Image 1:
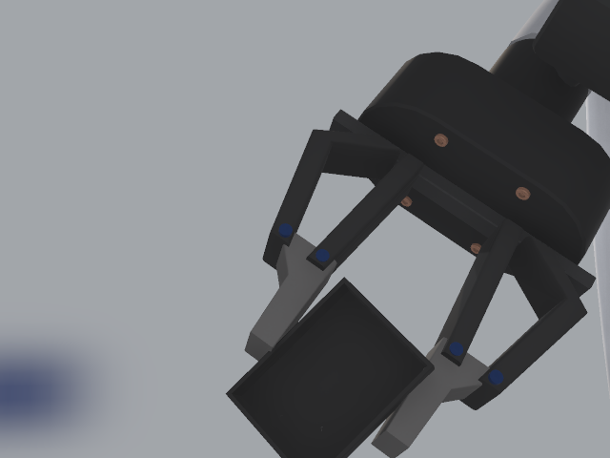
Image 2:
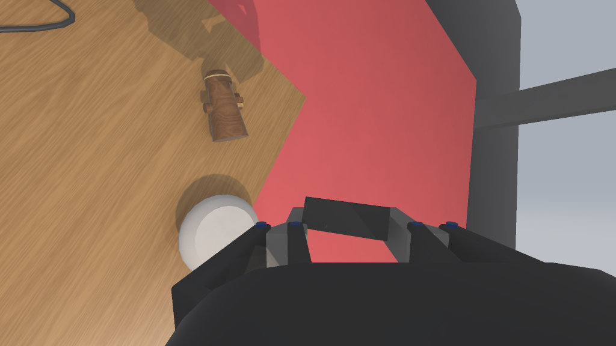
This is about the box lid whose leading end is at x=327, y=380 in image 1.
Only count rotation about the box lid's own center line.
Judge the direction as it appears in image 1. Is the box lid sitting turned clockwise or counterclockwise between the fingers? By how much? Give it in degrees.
clockwise, 11°

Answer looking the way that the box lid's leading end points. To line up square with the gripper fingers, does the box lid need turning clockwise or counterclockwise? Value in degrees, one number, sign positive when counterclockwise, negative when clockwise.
-11

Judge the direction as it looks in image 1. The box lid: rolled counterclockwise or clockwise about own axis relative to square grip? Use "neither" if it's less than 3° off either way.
clockwise

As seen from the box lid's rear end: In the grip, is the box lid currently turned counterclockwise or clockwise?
counterclockwise
